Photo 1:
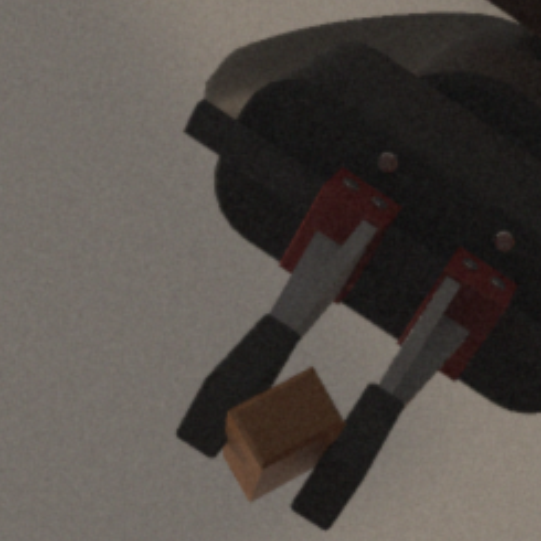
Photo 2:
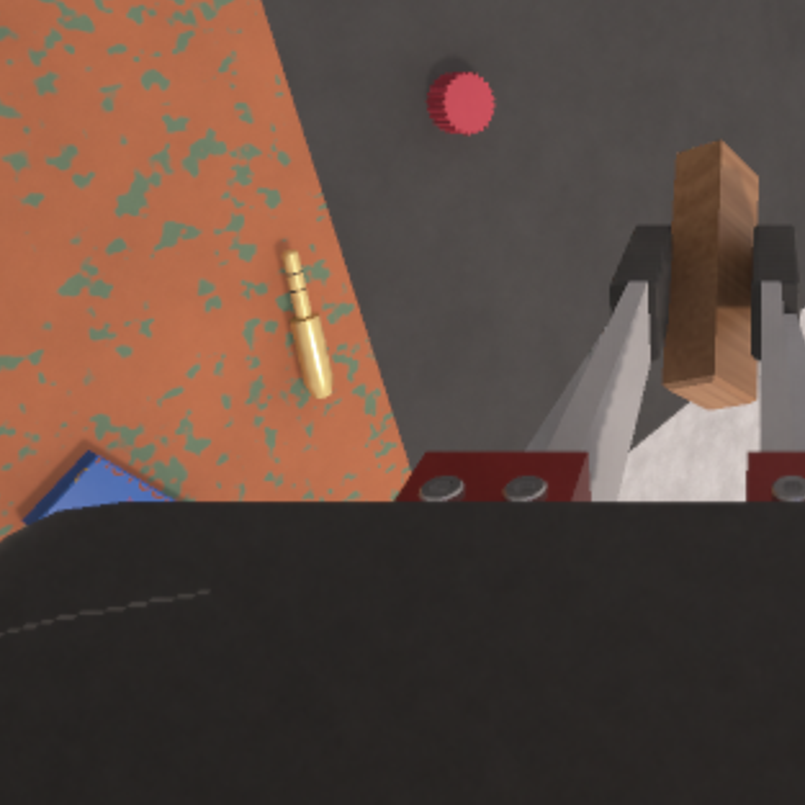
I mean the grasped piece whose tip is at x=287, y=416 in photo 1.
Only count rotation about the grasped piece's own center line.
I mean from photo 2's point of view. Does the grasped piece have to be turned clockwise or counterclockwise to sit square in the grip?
clockwise
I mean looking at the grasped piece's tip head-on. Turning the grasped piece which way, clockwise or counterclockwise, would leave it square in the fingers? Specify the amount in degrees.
counterclockwise, 28°
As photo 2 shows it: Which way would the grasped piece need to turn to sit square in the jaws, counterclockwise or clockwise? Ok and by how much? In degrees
clockwise, 28°
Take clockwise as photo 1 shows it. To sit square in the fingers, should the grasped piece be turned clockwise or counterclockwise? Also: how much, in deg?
counterclockwise, 28°
